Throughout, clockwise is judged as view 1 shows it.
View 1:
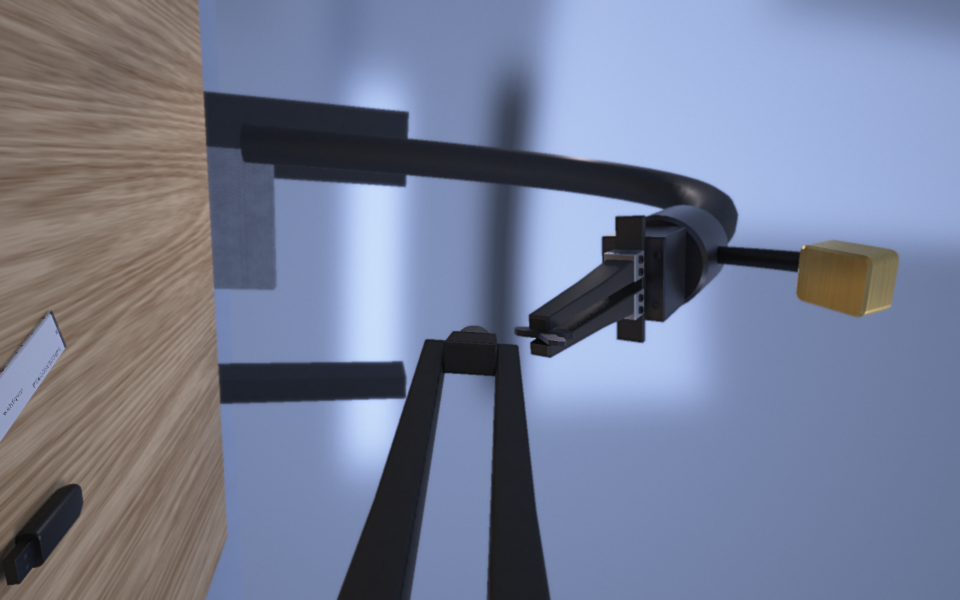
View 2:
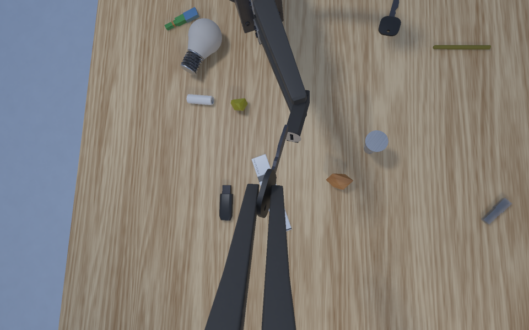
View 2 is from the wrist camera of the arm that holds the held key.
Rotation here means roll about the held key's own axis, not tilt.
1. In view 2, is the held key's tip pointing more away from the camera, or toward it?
away
